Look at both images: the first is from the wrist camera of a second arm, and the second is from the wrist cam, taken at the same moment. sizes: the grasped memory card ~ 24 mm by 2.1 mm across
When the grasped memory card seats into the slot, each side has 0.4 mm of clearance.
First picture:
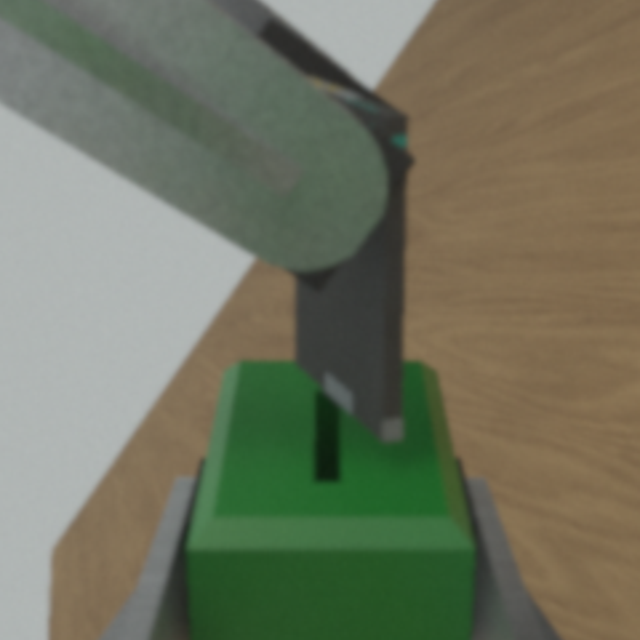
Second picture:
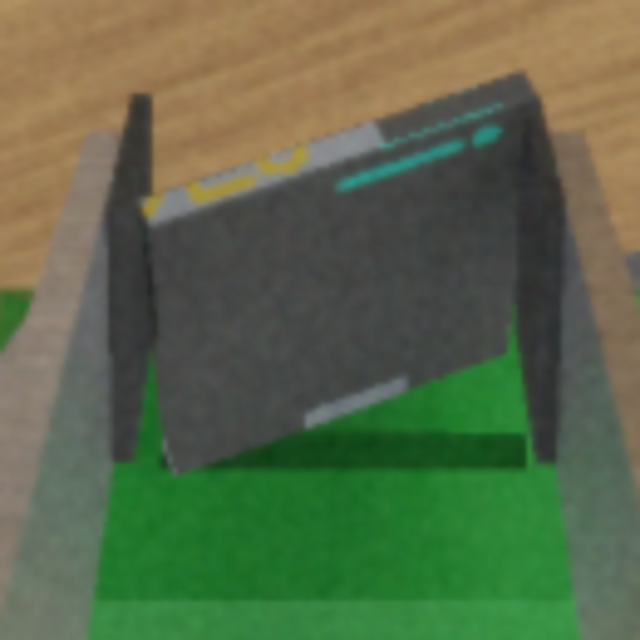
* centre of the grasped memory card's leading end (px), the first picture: (344, 400)
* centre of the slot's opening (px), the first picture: (327, 432)
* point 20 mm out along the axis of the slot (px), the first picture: (327, 250)
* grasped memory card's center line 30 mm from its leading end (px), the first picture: (346, 114)
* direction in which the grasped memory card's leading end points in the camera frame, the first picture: [0.00, 0.93, 0.36]
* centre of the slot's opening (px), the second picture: (343, 450)
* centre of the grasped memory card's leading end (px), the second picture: (337, 402)
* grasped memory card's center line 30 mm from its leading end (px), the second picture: (340, 165)
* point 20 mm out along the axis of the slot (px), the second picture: (346, 307)
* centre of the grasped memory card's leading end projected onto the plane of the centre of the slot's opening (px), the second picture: (337, 425)
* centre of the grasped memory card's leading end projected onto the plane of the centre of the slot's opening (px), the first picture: (344, 431)
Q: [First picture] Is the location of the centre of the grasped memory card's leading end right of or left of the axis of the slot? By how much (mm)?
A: right, 1.8 mm
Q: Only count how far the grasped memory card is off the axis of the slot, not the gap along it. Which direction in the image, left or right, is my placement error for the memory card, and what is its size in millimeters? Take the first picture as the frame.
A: Right, 1.8 mm
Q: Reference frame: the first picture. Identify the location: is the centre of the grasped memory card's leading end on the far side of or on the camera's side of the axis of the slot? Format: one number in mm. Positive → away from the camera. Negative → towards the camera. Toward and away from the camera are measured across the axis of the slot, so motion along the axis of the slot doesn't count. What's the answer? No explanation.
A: 0.5
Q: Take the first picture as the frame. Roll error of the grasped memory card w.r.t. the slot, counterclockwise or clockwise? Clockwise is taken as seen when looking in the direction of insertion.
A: counterclockwise
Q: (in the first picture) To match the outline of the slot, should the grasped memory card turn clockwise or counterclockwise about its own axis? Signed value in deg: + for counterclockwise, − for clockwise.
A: -22
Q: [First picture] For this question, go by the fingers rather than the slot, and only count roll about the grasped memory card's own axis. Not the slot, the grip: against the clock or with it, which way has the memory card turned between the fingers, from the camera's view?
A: against
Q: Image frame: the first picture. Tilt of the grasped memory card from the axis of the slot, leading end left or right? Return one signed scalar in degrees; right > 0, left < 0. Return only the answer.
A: 0
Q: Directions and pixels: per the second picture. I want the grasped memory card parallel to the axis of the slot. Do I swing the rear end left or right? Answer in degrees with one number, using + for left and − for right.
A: 0
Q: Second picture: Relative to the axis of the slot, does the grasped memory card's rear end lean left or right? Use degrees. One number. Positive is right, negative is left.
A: 0
